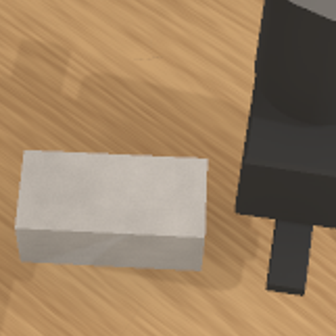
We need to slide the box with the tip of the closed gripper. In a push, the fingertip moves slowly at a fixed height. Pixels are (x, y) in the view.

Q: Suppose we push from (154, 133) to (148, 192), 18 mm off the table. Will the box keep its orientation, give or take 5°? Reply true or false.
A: false

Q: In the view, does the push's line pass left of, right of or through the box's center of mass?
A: Right of it

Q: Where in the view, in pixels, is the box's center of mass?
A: (113, 210)

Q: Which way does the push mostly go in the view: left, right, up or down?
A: down
